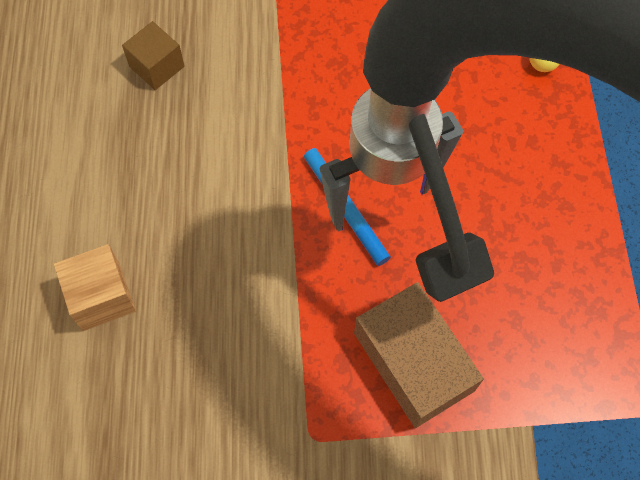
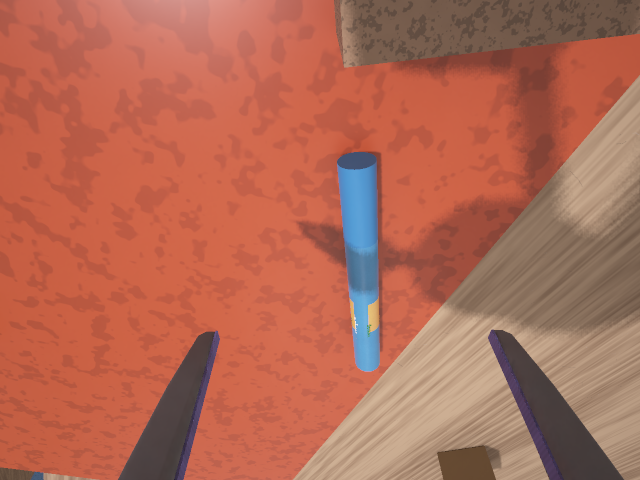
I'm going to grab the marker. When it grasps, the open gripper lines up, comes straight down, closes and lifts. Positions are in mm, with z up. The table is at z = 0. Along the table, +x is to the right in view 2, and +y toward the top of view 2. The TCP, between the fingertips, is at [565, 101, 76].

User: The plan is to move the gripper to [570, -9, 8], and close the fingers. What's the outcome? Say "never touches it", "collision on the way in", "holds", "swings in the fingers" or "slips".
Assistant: holds

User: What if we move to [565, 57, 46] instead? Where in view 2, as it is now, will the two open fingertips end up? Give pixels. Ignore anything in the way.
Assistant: [249, 341] and [434, 340]

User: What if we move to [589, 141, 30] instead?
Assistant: [297, 146] and [543, 145]
